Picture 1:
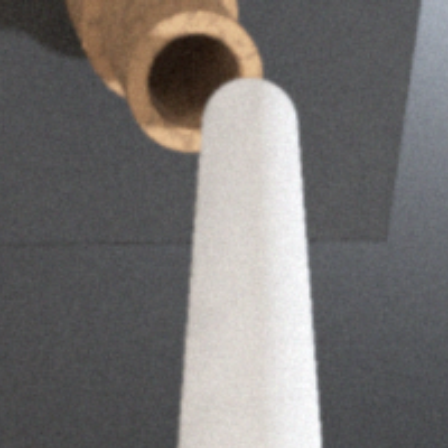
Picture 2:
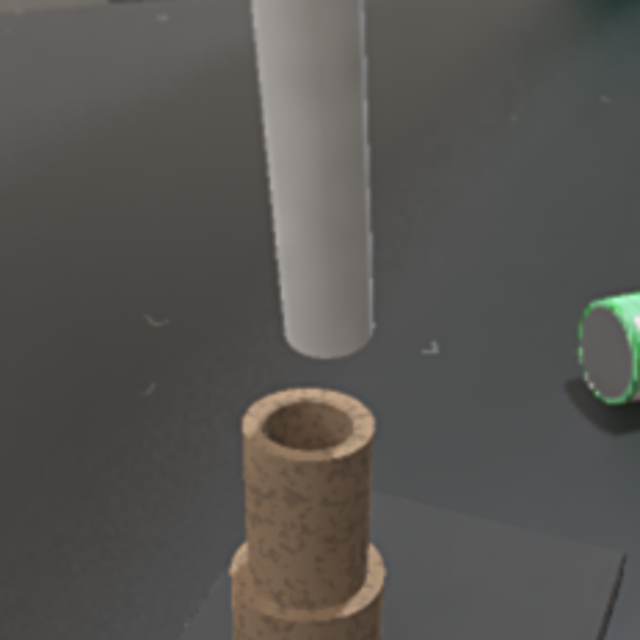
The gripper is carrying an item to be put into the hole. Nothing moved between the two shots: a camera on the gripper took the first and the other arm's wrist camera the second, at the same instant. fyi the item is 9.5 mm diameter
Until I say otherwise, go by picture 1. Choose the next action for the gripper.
Tilt the item's back end 12.9 deg right, pivoting on its tip. Shift the item 3.5 mm left and 1.2 mm up in the image. Then push it straight in.

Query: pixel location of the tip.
(249, 125)

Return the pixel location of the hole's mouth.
(195, 83)

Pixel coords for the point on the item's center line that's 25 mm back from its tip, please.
(249, 227)

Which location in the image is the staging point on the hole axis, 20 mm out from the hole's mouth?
(236, 152)

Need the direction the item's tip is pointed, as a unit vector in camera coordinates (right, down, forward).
[0.00, -0.62, 0.79]

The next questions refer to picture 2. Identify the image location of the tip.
(329, 328)

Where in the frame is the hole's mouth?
(308, 423)

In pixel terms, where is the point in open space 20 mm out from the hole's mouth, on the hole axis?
(309, 258)

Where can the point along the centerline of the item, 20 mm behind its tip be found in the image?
(318, 170)

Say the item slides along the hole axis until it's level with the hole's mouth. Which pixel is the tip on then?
(327, 408)

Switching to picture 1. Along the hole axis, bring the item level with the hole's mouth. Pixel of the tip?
(227, 92)

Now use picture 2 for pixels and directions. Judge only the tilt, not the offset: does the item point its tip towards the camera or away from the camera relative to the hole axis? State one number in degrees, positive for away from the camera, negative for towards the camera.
12.3
